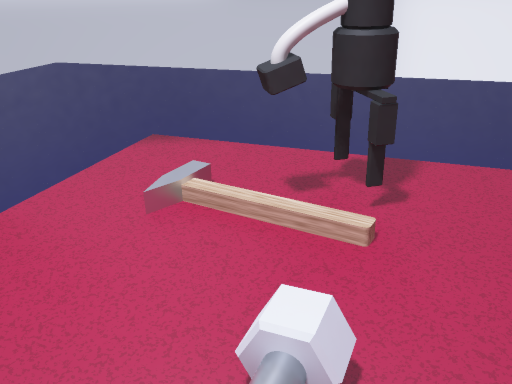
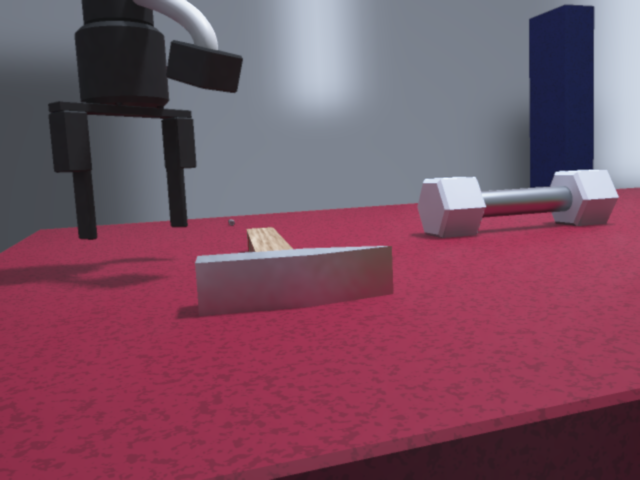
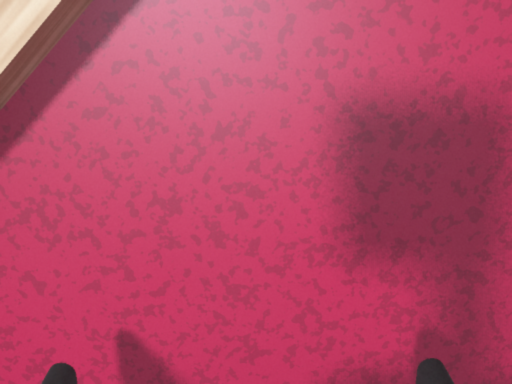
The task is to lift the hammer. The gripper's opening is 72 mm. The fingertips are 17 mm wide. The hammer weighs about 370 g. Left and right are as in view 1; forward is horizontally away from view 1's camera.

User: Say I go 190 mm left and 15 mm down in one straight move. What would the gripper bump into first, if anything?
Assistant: The hammer
